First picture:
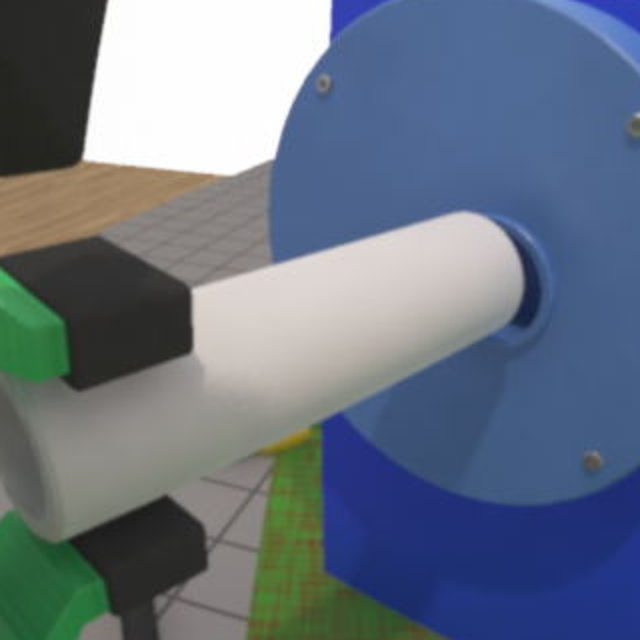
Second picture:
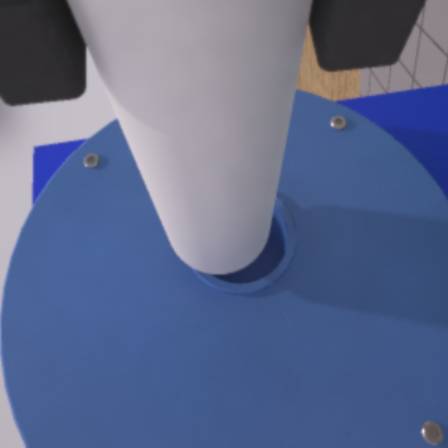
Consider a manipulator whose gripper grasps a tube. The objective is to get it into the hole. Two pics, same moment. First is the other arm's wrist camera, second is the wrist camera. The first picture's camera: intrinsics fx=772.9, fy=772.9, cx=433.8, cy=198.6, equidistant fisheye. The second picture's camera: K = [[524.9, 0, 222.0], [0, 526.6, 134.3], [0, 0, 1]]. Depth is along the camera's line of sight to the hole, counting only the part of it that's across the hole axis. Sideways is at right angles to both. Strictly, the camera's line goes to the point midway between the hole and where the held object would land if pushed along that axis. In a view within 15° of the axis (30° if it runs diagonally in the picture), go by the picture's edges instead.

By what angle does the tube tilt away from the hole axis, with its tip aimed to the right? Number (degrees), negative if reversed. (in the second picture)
0

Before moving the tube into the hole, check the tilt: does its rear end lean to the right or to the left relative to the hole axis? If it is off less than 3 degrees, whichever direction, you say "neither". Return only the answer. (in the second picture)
neither

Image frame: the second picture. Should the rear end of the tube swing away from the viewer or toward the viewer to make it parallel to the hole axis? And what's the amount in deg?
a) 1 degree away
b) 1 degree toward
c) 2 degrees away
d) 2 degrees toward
c

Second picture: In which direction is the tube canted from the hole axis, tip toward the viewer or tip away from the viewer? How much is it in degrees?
2 degrees away
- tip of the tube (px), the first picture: (469,273)
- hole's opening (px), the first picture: (489,284)
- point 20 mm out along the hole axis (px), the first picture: (439,308)
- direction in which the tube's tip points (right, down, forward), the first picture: [0.61, -0.16, 0.78]
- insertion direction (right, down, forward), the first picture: [0.58, -0.16, 0.80]
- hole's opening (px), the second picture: (239,234)
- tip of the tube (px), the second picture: (218,222)
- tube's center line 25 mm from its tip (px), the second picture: (214,187)
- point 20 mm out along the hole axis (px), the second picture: (238,208)
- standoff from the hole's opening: 10.3 mm
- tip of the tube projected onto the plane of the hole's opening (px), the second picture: (220,234)
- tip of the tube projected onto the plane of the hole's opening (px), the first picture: (493,262)
